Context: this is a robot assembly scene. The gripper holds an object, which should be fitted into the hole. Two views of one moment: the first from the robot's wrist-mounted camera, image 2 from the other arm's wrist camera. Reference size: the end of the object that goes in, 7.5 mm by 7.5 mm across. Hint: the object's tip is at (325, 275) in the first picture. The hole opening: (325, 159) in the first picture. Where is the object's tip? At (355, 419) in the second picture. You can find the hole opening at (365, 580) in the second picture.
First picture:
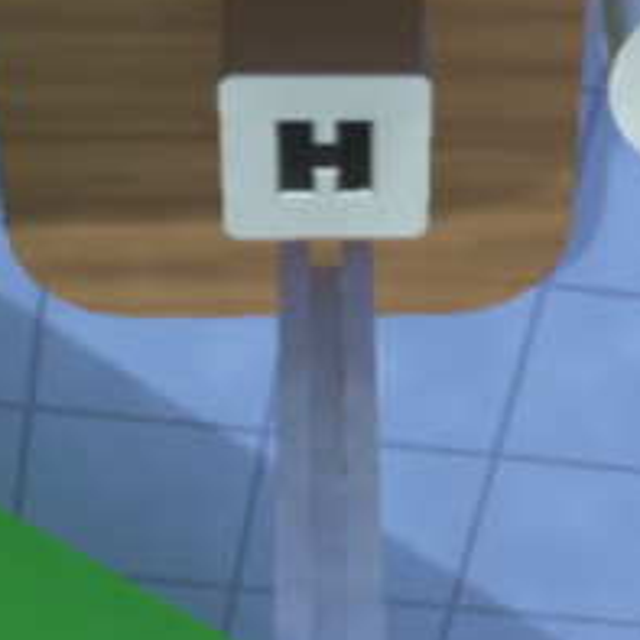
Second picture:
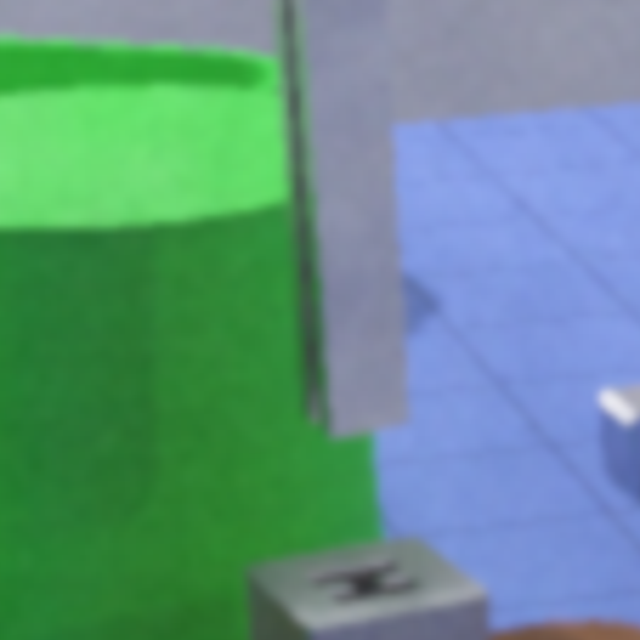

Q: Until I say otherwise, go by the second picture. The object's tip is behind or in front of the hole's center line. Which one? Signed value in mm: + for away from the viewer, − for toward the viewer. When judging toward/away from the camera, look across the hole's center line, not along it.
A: +0.1
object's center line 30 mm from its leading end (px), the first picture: (328, 548)
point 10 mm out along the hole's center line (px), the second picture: (359, 476)
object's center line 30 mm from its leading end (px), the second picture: (334, 80)
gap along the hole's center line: 15.3 mm
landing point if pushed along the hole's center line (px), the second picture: (365, 580)
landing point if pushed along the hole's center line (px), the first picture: (324, 158)
